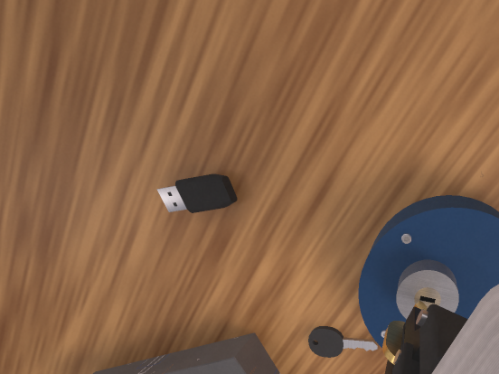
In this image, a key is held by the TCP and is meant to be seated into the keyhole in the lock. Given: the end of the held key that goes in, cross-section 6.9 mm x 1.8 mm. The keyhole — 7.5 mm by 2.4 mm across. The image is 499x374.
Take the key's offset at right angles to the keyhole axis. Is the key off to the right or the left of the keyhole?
It's off to the left.

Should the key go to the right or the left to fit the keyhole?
It should go to the right.

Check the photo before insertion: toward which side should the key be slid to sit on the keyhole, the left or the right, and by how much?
The right, 3.7 mm

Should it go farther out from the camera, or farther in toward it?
Farther in toward the camera, 0.9 mm.

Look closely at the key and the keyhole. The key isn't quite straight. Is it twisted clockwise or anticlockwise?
clockwise

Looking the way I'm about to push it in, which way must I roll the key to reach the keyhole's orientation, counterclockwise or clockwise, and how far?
Counterclockwise, 13°.

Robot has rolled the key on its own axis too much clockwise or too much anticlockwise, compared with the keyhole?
clockwise
